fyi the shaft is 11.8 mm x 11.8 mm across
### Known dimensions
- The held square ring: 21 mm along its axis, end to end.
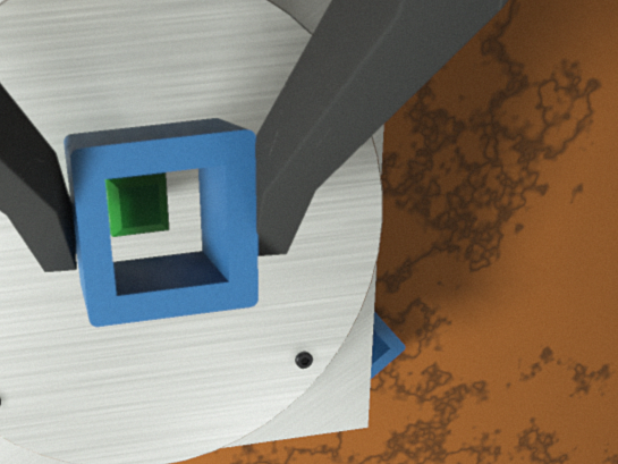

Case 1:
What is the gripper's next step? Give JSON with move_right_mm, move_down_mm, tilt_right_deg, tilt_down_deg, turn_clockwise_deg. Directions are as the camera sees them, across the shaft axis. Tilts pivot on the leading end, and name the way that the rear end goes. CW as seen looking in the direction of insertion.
{"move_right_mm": -0.3, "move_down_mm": 1.8, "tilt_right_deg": 0, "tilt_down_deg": 0, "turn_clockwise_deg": 0}
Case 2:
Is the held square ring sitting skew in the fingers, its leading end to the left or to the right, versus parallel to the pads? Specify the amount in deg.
10 deg left
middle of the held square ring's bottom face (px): (149, 206)
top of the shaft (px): (140, 206)
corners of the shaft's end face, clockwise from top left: (118, 188), (158, 184), (161, 224), (122, 228)
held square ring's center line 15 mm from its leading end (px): (163, 224)
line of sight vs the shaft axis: 14 deg
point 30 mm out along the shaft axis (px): (166, 243)
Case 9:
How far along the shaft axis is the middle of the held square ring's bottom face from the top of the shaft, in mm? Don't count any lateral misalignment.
Can't tell exactly when looking along the axis: roughly 0 to 12 mm. A look from the side would settle it.
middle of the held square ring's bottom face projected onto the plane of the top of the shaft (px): (141, 197)
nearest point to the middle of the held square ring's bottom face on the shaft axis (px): (147, 216)
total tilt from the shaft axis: 0 deg
